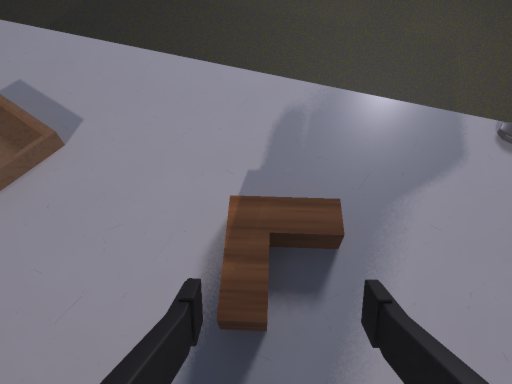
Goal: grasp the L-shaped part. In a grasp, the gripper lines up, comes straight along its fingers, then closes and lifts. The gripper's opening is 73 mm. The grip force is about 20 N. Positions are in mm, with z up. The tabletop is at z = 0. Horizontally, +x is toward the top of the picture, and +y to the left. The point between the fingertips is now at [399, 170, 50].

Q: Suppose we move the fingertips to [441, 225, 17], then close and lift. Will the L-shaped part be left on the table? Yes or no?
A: Yes
